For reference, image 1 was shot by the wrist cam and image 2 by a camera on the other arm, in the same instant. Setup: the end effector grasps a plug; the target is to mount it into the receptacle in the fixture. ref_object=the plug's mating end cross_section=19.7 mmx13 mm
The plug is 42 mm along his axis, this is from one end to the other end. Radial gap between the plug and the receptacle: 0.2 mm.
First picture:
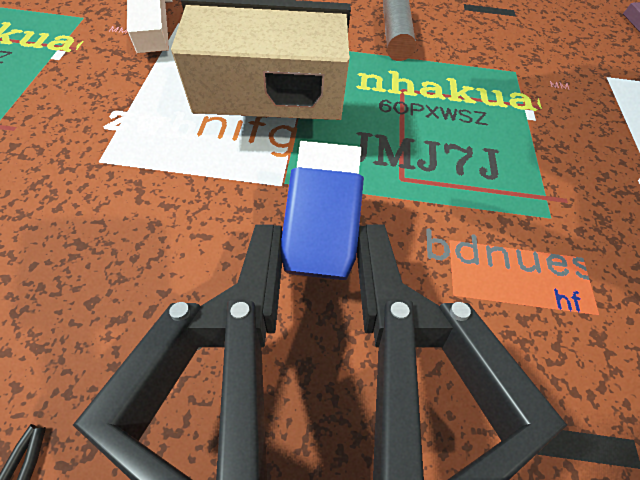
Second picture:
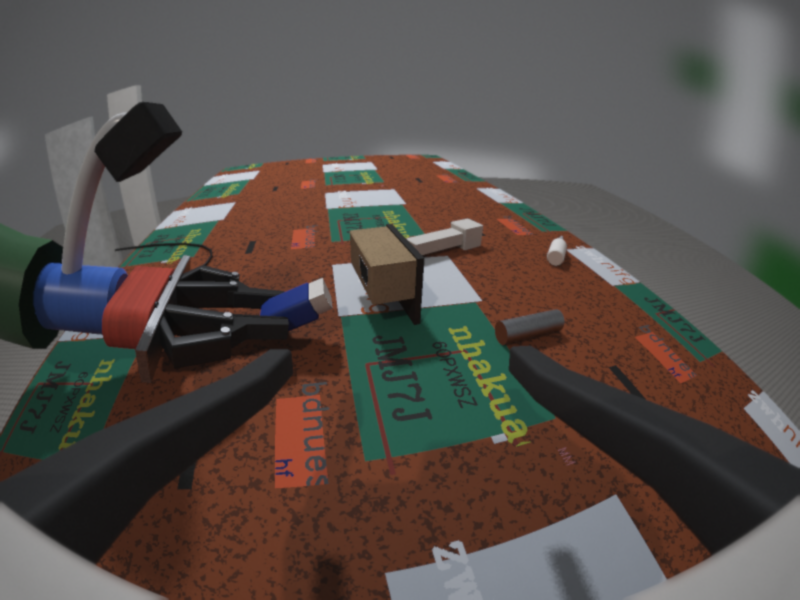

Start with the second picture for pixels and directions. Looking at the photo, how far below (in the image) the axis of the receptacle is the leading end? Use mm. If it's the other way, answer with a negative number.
10.1
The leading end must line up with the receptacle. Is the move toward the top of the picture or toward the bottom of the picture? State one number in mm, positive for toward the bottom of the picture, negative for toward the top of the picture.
-10.1
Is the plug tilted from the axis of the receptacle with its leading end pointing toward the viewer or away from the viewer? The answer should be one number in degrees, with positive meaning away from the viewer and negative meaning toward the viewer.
-15
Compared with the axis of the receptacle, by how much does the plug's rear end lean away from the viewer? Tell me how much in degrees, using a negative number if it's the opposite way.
15
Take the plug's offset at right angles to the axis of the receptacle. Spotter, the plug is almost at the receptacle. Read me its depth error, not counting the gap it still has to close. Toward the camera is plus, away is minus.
+9.6 mm
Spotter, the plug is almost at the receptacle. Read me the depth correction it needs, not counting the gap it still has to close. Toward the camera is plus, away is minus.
-9.6 mm
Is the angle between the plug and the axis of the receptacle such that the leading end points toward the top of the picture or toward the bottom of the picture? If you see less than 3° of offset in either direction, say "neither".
Up
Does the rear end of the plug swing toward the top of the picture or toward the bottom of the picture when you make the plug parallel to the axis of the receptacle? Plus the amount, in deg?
Up, 14°
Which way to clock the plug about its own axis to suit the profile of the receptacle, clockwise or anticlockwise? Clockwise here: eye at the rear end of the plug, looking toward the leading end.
Clockwise
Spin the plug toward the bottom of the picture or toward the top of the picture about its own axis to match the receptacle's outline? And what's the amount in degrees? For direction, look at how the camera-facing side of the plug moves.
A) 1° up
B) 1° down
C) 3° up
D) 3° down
D
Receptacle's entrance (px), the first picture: [293, 90]
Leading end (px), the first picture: [330, 152]
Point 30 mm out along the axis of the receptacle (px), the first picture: [290, 151]
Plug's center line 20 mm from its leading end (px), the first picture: [323, 208]
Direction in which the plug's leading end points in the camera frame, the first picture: [0.11, -0.98, 0.18]
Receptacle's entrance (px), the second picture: [363, 271]
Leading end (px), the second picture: [327, 294]
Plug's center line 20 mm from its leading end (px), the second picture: [297, 306]
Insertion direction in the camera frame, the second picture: [0.94, -0.16, 0.30]
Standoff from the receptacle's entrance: 25.8 mm
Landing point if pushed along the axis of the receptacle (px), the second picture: [369, 287]
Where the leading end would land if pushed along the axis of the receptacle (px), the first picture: [329, 101]
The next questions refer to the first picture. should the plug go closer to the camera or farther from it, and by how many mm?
closer to the camera, 4.2 mm
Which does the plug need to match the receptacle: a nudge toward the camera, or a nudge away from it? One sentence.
It needs a nudge toward the camera.
